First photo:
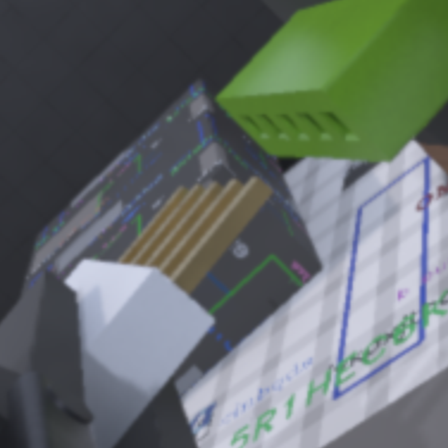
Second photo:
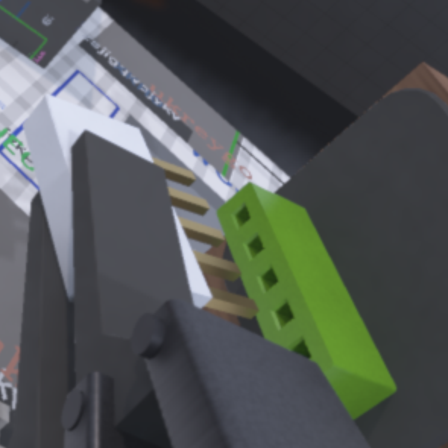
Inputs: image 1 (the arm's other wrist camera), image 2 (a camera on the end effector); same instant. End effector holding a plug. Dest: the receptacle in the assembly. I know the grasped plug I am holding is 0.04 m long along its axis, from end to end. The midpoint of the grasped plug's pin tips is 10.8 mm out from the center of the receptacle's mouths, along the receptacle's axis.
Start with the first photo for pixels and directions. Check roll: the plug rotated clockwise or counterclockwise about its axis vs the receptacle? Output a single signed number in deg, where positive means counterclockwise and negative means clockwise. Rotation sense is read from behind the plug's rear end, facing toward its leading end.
2
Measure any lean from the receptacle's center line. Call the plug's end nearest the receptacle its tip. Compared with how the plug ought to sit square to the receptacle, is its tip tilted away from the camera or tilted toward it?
Away from the camera
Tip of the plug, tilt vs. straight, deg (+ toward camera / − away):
-4°
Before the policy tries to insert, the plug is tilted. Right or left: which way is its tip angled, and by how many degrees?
Left, 3 degrees
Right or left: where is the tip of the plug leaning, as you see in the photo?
left
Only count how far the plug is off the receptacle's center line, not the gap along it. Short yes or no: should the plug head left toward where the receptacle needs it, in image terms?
No
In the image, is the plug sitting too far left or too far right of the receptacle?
Left
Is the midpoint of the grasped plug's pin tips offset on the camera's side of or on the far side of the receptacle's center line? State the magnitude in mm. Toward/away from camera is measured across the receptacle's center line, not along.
far side, 5 mm
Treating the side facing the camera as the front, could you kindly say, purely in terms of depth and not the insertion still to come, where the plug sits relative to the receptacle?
Behind it
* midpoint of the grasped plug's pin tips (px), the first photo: (221, 188)
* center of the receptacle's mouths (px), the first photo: (292, 126)
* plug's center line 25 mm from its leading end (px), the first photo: (95, 341)
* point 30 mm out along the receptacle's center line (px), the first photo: (125, 305)
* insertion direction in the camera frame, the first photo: [0.68, -0.73, 0.07]
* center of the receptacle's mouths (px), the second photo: (267, 278)
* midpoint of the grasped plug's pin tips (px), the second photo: (219, 239)
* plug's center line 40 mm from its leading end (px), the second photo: (56, 186)
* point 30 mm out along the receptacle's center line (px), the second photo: (153, 228)
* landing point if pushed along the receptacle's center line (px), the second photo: (257, 256)
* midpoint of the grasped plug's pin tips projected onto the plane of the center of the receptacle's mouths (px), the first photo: (279, 127)
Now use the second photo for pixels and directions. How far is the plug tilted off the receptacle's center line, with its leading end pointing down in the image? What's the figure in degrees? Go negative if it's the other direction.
-5
